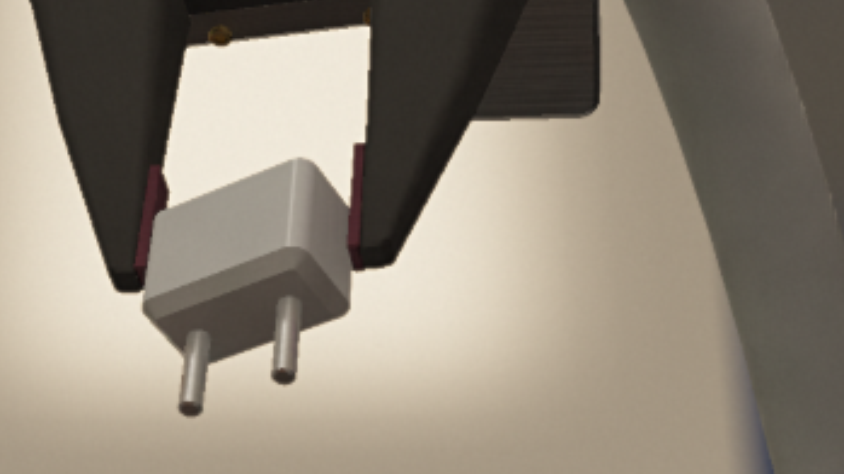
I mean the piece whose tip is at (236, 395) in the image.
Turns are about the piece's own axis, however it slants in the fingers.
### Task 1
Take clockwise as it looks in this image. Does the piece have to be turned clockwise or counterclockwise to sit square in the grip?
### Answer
clockwise

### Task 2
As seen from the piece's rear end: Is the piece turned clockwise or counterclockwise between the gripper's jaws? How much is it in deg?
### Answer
clockwise, 18.8°
